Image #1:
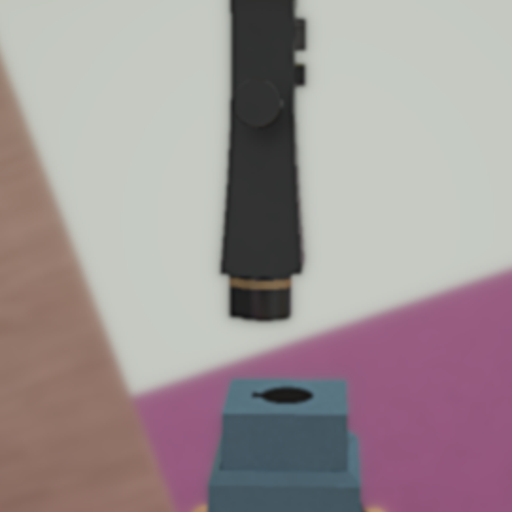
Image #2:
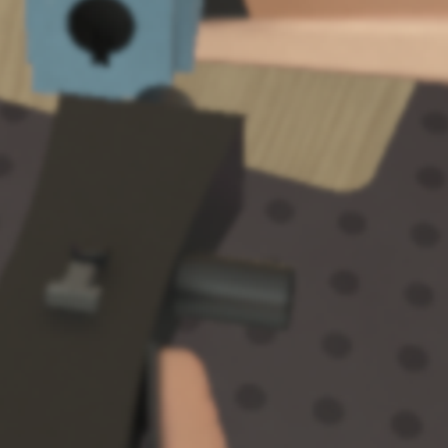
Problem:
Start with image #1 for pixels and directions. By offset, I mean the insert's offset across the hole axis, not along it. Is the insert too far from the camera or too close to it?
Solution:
Too close to the camera, by 6 mm.

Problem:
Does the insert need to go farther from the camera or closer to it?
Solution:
Farther from the camera, by 6 mm.

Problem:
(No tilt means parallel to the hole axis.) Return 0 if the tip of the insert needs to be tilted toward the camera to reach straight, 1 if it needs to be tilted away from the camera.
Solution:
1

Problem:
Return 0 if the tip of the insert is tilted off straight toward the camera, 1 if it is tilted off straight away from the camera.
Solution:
0

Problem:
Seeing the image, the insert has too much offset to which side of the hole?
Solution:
The left

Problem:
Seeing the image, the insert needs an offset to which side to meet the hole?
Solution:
The right

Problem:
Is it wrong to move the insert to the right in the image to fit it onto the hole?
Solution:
No
